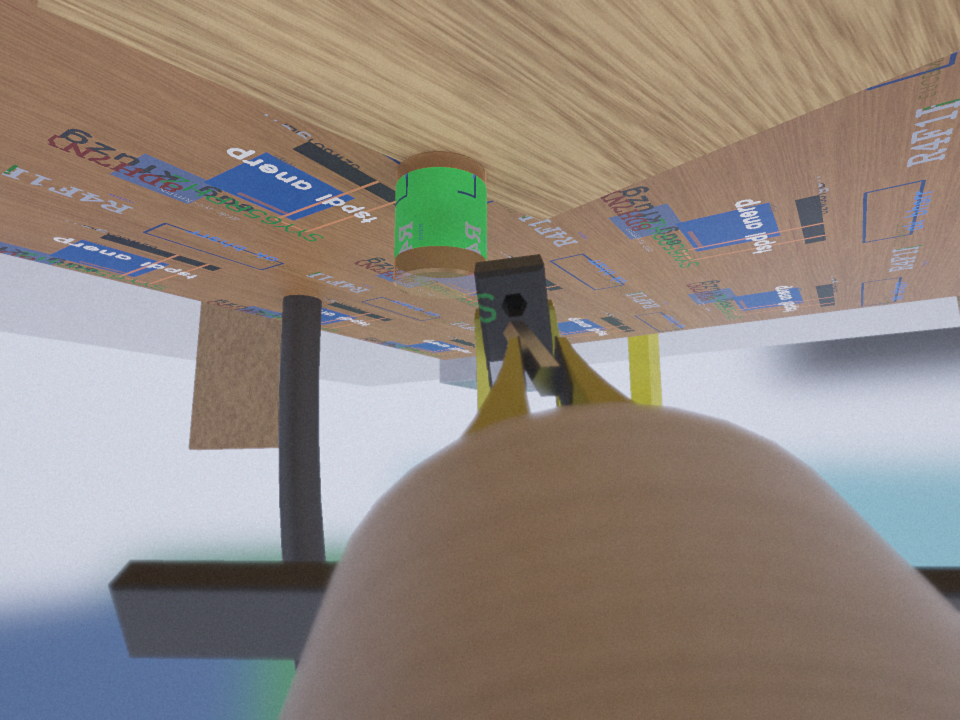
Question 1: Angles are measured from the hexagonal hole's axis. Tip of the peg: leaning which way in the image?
Left
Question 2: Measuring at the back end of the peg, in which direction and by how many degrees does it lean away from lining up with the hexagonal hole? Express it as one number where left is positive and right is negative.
-7.5°
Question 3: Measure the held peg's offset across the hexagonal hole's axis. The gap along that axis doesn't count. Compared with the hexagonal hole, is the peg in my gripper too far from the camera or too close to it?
It's too far from the camera.
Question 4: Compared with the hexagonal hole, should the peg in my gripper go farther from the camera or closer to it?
It should go closer to the camera.
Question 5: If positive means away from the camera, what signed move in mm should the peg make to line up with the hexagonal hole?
-4 mm
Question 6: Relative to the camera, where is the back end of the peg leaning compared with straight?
Toward the camera
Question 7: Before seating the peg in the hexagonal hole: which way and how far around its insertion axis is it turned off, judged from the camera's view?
clockwise 7.1°
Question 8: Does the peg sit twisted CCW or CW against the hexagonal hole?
It sits twisted 7.1° CW.
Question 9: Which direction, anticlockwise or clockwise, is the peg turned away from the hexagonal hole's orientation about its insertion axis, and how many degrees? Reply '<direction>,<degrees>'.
clockwise,7.1
